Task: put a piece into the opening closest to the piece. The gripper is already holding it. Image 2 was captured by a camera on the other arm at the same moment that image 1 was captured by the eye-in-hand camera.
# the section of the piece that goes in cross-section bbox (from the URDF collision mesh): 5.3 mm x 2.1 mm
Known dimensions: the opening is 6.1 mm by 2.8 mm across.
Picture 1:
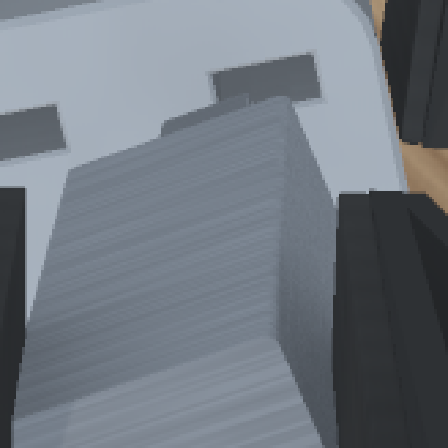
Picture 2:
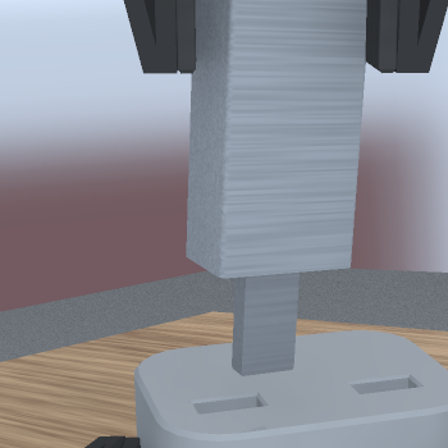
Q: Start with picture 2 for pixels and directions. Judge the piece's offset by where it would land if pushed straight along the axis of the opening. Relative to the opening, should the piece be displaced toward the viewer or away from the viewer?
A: Toward the viewer
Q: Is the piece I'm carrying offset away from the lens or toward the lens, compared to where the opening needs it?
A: It's offset away from the lens.
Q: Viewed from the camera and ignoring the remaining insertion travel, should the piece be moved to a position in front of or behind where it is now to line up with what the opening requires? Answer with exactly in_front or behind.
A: in_front
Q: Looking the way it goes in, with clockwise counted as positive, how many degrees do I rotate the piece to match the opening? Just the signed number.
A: +10
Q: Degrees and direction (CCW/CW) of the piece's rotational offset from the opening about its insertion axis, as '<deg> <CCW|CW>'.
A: 10 CCW
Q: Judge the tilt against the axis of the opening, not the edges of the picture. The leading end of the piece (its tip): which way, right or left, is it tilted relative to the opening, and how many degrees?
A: Left, 3°
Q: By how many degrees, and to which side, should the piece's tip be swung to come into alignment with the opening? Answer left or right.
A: 3 degrees, right
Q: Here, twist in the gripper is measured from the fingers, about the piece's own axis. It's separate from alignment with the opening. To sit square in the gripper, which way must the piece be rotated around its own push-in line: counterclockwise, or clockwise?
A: It must be rotated clockwise, by 23 degrees.
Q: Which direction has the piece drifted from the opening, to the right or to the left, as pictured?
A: It has drifted to the right.
